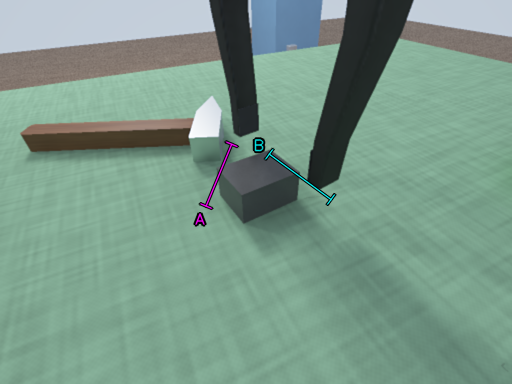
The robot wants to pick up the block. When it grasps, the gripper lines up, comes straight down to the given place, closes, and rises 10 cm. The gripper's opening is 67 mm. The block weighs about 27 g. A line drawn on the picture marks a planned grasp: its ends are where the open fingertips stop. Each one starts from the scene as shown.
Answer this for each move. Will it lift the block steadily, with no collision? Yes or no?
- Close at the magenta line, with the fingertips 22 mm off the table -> No
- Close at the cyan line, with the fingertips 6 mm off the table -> No
